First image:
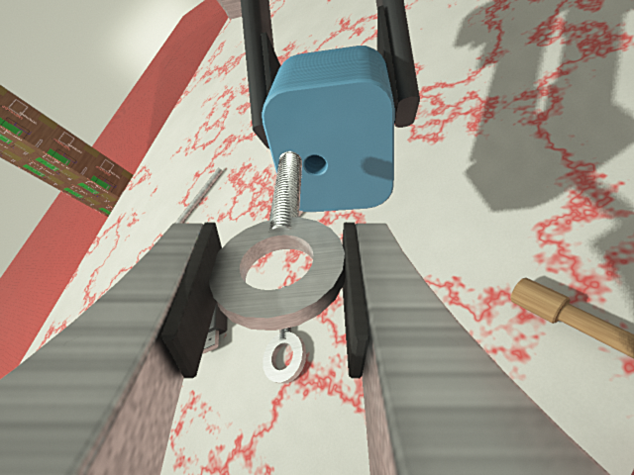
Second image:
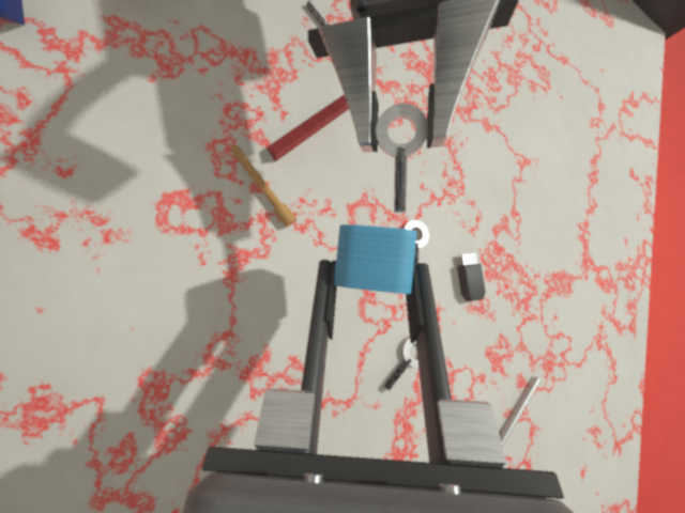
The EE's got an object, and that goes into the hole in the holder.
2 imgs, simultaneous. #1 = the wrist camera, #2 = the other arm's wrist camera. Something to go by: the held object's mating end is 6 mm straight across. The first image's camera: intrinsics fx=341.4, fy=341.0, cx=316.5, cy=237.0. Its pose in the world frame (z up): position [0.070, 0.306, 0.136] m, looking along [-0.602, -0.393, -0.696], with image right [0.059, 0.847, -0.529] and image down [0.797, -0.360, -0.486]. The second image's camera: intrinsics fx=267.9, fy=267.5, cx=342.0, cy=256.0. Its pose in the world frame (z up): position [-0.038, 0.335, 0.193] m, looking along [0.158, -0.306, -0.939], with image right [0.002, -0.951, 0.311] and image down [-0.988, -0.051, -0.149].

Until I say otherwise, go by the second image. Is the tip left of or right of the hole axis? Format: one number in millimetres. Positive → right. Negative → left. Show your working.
Tip at (399, 212), hole at (387, 231)
Gap along the axis ≈ 8.9 mm
Pushed straight in, it lands at (397, 231)
Its miss has a component of 10.8 px right
Scale that way ≈ 2.13 px/mm
Offset = 10.8 / 2.13 = 5.1 mm
Answer: 5.1
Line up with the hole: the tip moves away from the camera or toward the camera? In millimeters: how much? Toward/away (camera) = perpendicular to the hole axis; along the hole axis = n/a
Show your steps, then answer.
The second image: tip at (399, 212), hole at (387, 231)
The first image: tip at (290, 161), hole at (315, 165)
Let g be the gap along the axis, d the offset away from the second image's camera, and s the offset to the right in the second image
s ≈ 5.0 mm
In the second image it looks 9.5 mm out along the axis: 1.0 g - 0.09 d = 9.5
In the first image it looks -0.1 mm out along the axis: 0.54 g + 0.82 d + 0.16 s = -0.1
Solving: g = 8.9 mm, d = -6.9 mm
Answer: away, 6.9 mm
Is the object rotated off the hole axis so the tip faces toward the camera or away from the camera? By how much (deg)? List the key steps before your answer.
Tip at (399, 212)
30 mm back along its center line: (401, 146)
If it were straight, that would be at (406, 147)
The difference has a component of 1.2 px toward the camera
At about 0.89 px/mm, that's 1.2 / 0.89 = 1.3 mm
Its tail end leans asin(1.3 / 30) = 2° that way, so its tip points away from the camera
Answer: away, 2°
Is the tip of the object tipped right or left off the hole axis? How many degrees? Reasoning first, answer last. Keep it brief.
Tip at (399, 212)
30 mm back along its center line: (401, 146)
If it were straight, that would be at (406, 147)
The difference has a component of 5.0 px left
At about 2.23 px/mm, that's 5.0 / 2.23 = 2.2 mm
Its tail end leans asin(2.2 / 30) = 4° that way, so its tip points right
Answer: right, 4°
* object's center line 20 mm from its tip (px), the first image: (285, 209)
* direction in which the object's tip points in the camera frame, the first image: [0.00, -0.67, 0.74]
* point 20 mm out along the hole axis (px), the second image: (390, 191)
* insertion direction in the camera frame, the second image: [-0.09, 1.00, 0.01]
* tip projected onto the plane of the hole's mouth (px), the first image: (294, 143)
